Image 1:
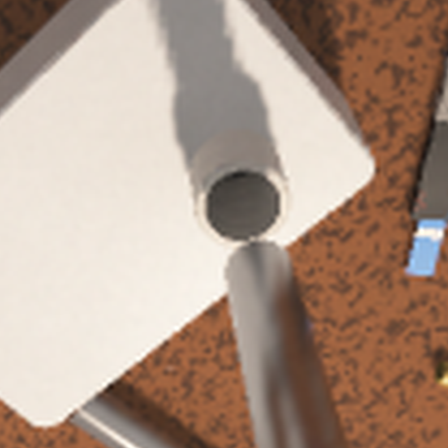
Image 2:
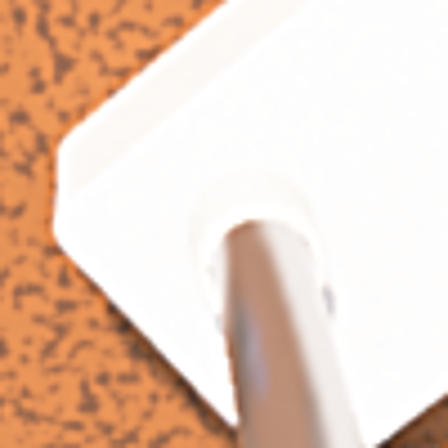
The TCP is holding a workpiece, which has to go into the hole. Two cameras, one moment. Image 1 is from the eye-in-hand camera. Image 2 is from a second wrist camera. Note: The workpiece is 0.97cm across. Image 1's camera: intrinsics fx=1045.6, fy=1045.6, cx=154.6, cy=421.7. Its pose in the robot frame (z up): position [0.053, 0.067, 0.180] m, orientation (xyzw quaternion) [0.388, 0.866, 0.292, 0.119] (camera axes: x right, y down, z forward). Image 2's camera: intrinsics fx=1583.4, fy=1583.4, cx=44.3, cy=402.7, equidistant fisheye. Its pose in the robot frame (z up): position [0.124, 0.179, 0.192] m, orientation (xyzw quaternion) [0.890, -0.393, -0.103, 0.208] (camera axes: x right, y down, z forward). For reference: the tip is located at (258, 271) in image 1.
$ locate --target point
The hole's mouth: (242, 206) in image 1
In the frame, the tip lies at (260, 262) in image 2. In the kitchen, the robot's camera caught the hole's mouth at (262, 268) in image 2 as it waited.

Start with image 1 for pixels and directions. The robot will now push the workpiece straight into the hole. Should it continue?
No. Swing the workpiece's rear end 2° further from the camera, pivoting on its tip. Move the workpiece 5.1 mm nearer to the camera. Then guide it straight in.
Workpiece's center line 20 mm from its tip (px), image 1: (276, 342)
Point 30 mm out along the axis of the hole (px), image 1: (263, 311)
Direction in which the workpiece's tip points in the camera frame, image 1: [-0.03, -0.57, 0.82]
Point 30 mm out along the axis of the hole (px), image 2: (297, 396)
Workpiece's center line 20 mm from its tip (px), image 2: (282, 356)
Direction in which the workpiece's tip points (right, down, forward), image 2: [0.03, -0.48, 0.87]
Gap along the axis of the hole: 10.7 mm
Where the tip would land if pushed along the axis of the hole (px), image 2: (249, 224)
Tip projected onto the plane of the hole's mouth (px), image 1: (251, 236)
